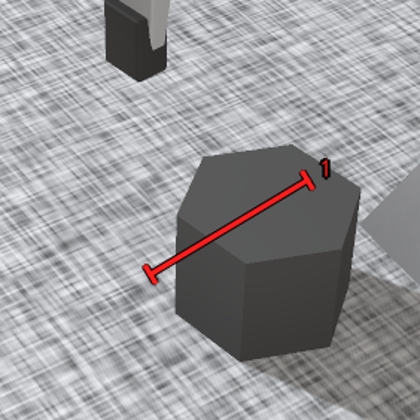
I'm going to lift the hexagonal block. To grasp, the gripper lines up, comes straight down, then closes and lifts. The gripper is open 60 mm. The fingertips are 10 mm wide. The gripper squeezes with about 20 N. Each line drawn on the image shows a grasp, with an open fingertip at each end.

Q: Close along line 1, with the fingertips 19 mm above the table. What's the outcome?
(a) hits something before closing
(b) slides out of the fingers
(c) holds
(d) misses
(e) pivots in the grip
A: c
